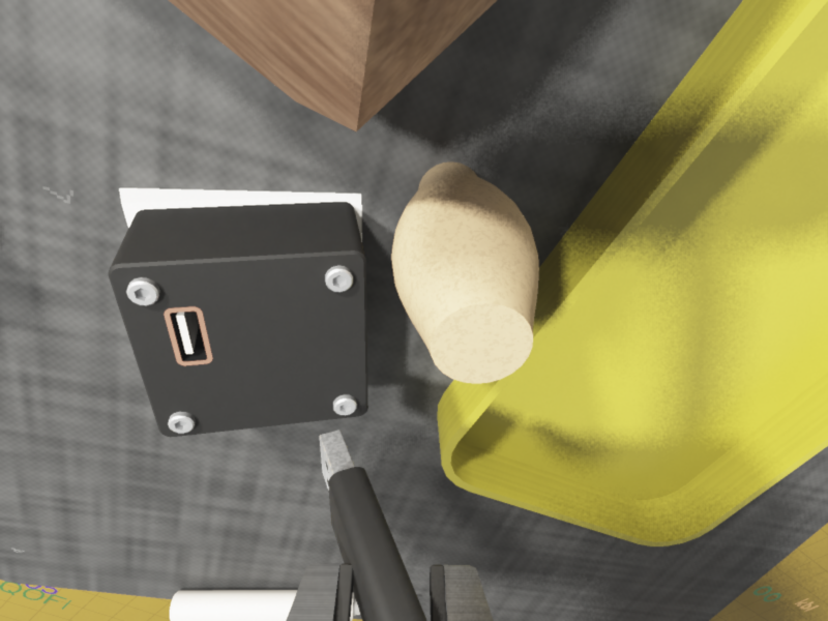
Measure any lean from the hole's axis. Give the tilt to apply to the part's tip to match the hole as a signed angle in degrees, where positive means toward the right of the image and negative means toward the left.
+11°
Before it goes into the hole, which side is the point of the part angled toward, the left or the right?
It's angled toward the left.
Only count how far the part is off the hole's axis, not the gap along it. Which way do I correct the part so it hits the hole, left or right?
left
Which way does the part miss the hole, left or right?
right
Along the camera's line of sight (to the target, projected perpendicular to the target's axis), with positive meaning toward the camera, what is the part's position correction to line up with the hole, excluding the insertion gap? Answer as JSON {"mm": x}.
{"mm": 18.0}
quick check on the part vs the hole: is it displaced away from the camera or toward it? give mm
away from the camera, 18.0 mm
